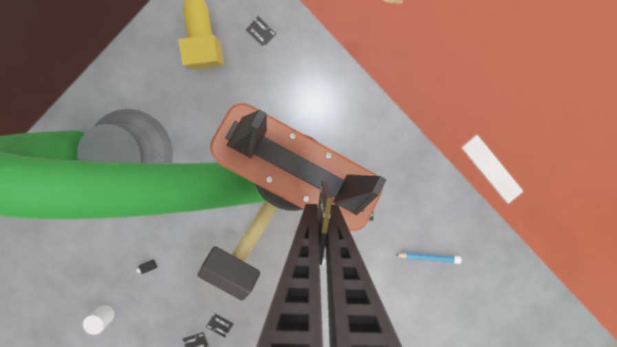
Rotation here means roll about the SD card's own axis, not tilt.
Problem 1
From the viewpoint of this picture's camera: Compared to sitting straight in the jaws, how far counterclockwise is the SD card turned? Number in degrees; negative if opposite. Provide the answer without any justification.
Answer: -6
